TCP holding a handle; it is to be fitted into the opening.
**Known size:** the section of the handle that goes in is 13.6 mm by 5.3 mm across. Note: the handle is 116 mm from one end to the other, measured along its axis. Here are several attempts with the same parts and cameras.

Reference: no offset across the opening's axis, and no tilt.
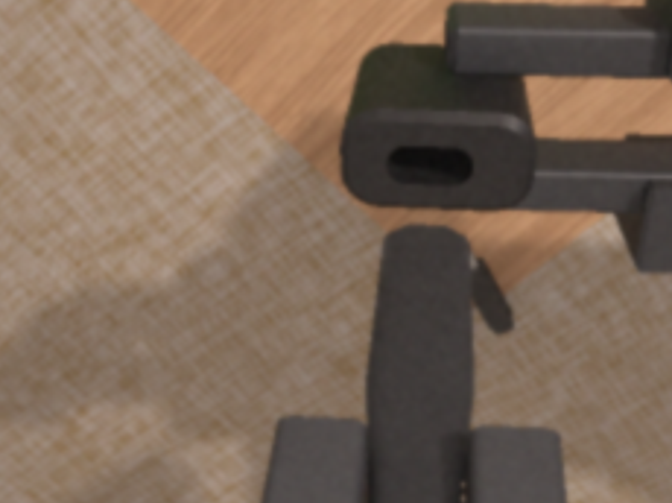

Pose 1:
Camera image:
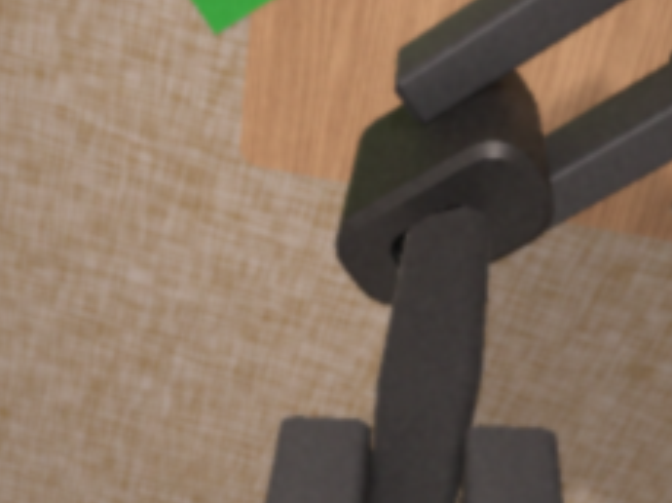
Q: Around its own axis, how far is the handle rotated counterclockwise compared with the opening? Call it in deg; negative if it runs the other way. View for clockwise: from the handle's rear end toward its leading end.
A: -14
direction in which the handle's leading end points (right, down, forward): [0.11, -0.56, 0.82]
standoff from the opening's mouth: 0.4 mm
